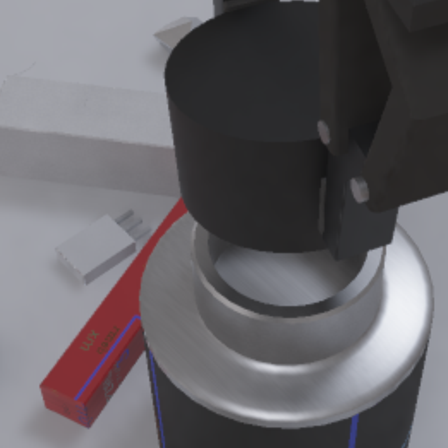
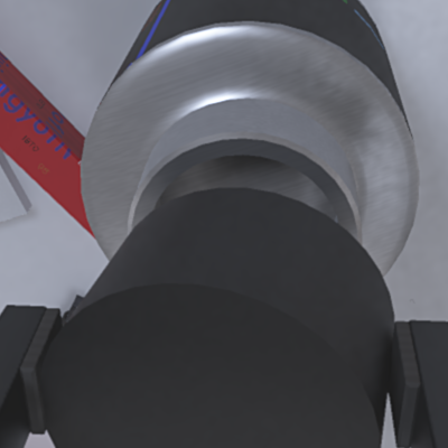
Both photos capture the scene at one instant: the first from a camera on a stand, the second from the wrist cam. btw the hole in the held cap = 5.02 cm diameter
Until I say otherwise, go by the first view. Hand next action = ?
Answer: Swing the held cap's tail end 4° right and 9° towards the camera, pivoting on its leading end. Move the held cap 0.08 cm left and 0.21 cm away from the camera. Then guide it straight on.
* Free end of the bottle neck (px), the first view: (288, 239)
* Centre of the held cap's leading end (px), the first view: (293, 175)
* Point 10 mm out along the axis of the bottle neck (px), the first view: (289, 215)
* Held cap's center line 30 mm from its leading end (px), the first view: (287, 70)
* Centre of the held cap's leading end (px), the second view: (248, 319)
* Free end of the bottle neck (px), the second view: (244, 244)
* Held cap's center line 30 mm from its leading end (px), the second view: (206, 427)
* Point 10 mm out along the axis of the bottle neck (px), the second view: (241, 269)
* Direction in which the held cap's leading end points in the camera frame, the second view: [0.20, -0.52, 0.83]
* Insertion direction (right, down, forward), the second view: [0.03, -0.54, 0.84]
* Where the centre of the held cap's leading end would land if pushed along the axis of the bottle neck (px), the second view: (255, 245)
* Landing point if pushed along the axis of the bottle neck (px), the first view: (291, 246)
